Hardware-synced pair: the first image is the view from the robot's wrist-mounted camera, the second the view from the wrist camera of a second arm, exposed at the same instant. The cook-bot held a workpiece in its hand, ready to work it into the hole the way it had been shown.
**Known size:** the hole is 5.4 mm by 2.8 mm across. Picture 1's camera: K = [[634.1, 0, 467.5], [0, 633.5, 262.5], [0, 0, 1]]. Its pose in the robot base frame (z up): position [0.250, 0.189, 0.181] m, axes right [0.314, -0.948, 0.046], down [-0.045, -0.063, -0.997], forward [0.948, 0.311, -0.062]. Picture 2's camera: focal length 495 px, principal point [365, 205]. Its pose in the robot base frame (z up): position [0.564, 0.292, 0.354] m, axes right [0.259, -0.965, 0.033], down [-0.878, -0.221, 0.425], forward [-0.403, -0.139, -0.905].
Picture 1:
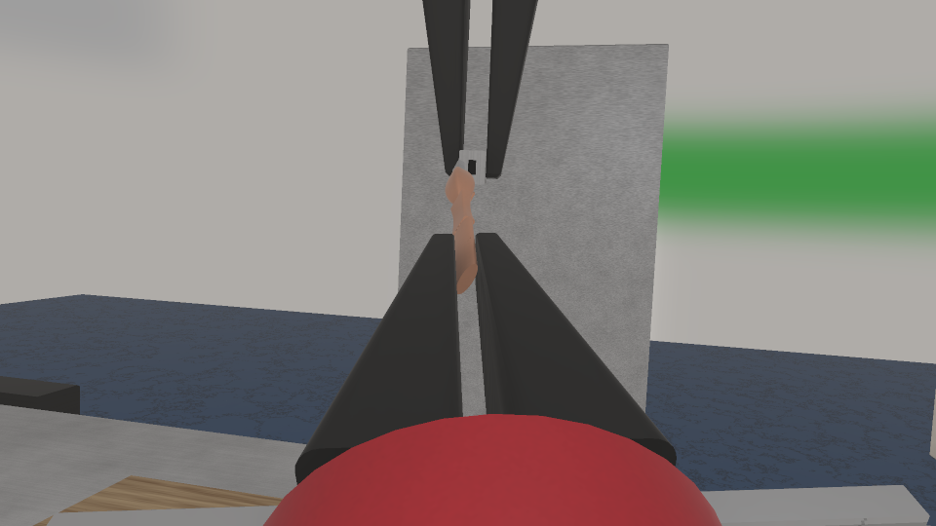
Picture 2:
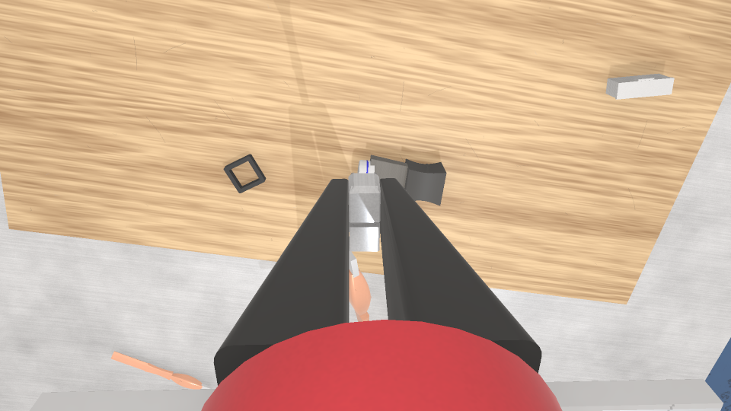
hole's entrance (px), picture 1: [471, 167]
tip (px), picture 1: [458, 166]
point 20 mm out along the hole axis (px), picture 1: [468, 166]
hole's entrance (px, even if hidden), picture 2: [363, 241]
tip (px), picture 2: [350, 255]
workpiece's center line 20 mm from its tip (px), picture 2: [356, 286]
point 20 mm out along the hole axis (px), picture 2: [363, 286]
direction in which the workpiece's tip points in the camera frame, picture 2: [-0.09, -0.67, -0.74]
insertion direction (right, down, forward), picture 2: [0.00, -0.87, -0.49]
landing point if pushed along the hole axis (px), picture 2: [350, 241]
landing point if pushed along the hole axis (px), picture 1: [459, 166]
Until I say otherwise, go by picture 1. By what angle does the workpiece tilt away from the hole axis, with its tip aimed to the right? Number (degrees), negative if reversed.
-5
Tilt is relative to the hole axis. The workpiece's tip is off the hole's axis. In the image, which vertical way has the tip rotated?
Up
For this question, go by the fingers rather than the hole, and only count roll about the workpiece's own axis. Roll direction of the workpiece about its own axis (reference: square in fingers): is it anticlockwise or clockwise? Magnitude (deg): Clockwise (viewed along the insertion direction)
clockwise, 29°
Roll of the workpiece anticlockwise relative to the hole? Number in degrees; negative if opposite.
-27
